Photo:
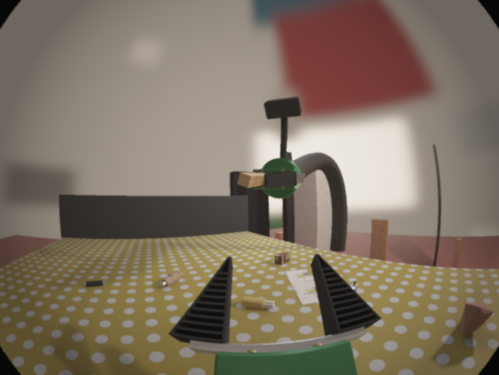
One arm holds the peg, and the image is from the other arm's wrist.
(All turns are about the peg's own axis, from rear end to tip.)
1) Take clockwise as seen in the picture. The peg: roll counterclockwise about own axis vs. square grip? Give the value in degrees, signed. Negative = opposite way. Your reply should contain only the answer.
-19

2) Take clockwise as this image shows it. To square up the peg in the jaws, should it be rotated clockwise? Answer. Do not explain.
no

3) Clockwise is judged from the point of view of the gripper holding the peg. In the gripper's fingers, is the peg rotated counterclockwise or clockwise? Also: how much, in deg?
counterclockwise, 19°
